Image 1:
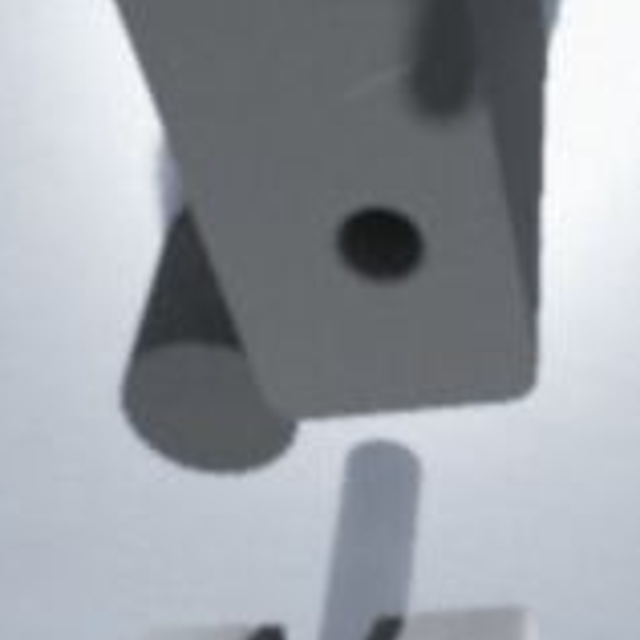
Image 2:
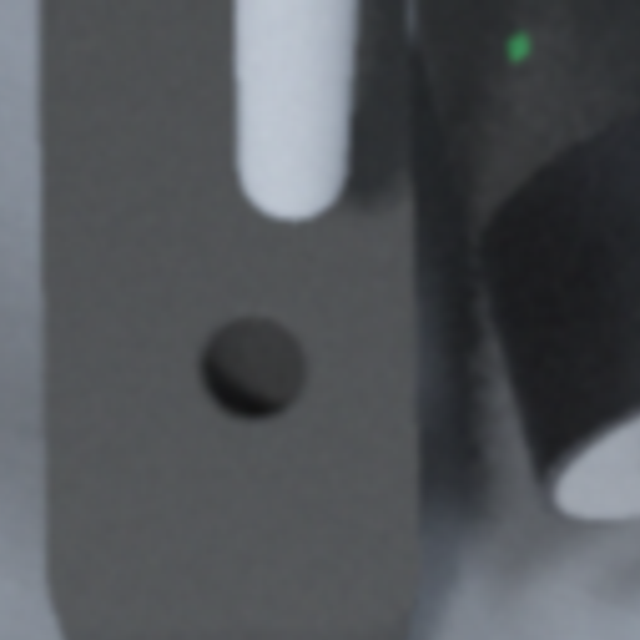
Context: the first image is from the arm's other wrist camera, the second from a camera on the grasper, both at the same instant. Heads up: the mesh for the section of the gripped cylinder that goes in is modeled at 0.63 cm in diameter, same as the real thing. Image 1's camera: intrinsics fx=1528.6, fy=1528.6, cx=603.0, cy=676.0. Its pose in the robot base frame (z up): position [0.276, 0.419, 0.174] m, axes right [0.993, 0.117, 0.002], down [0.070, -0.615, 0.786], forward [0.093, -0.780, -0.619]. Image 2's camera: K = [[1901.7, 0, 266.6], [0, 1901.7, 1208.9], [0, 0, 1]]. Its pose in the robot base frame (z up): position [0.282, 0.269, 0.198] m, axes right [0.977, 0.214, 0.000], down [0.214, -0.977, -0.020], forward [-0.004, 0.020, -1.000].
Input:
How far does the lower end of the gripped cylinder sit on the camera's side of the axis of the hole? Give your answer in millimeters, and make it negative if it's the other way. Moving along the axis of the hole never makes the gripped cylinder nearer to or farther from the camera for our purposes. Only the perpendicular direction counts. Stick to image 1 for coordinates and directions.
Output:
-0.2
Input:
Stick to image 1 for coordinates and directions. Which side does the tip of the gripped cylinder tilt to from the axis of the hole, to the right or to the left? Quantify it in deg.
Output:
0°
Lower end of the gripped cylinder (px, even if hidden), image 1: (384, 460)
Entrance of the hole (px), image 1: (380, 246)
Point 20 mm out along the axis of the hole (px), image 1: (359, 394)
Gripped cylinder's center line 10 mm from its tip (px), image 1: (373, 552)
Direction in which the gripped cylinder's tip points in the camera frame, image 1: [0.00, -0.79, 0.62]
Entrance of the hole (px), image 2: (253, 364)
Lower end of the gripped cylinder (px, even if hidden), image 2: (292, 173)
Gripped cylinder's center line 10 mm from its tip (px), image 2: (294, 70)
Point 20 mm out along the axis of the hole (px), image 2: (251, 219)
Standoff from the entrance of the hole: 27.0 mm
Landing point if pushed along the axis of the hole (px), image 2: (287, 378)
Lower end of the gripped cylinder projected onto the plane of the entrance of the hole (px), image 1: (410, 253)
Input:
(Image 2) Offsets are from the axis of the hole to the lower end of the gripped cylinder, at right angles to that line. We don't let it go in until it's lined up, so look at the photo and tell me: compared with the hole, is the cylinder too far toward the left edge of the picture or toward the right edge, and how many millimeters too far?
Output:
Toward the right edge, 2.5 mm
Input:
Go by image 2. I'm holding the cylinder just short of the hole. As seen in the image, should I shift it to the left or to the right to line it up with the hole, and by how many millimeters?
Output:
To the left, 2.5 mm
